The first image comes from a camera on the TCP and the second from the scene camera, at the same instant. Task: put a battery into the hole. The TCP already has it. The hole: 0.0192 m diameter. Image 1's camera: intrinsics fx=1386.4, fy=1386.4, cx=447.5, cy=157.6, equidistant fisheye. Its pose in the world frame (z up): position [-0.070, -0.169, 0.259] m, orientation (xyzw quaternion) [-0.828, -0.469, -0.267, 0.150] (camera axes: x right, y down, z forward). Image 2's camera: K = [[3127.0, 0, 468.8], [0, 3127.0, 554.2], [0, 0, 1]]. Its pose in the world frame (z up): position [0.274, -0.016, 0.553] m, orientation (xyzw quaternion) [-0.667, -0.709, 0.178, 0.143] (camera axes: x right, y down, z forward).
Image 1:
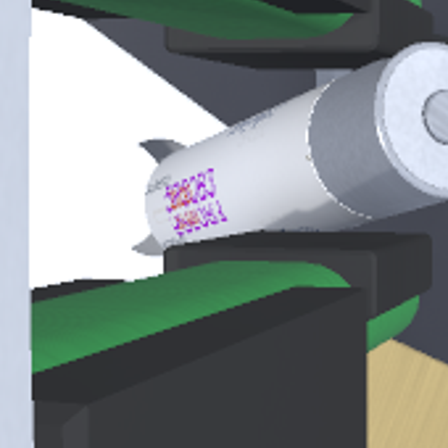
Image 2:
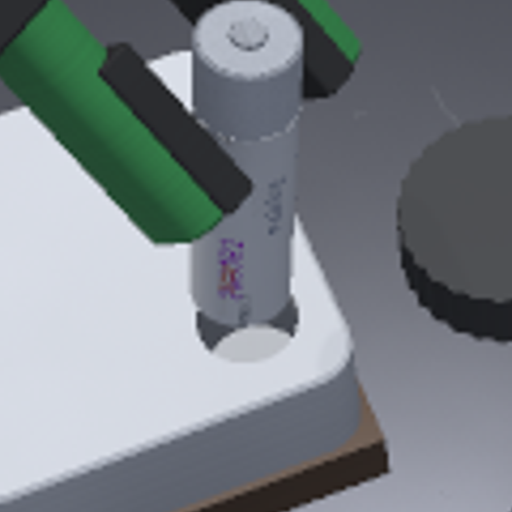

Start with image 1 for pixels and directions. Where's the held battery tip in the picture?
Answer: [198, 207]

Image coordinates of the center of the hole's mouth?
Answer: [160, 197]

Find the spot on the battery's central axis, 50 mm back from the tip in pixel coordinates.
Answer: [373, 143]

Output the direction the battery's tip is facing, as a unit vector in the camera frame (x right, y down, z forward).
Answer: [-0.58, 0.19, 0.79]

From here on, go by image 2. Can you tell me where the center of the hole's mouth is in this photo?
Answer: [247, 318]

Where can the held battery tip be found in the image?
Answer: [240, 289]

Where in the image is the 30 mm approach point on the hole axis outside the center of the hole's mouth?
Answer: [230, 232]

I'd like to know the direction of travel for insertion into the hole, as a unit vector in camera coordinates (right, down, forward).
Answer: [0.04, 0.44, 0.90]

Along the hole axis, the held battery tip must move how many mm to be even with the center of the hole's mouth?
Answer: 12.7 mm

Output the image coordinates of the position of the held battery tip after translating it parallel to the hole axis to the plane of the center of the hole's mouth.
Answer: [247, 324]

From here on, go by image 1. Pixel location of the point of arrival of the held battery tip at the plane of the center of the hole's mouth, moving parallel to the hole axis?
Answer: [164, 204]

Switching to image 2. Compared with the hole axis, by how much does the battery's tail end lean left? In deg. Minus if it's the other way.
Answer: -8.2

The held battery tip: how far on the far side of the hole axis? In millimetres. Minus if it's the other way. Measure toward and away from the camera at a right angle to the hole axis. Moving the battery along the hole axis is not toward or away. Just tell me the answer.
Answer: -1.3

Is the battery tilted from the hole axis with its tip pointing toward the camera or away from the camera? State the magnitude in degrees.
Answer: toward, 7.1°

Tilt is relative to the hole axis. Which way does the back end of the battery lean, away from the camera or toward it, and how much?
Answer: Away from the camera, 7.1 degrees.
